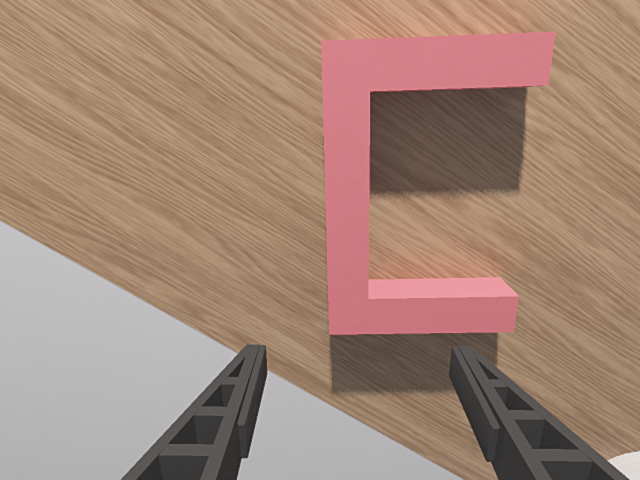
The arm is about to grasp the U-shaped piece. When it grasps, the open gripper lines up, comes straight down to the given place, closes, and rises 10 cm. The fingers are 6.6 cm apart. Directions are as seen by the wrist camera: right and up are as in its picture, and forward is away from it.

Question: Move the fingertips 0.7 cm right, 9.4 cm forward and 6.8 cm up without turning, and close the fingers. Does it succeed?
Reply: Yes.

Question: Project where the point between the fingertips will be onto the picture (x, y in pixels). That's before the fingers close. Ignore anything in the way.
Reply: [355, 198]
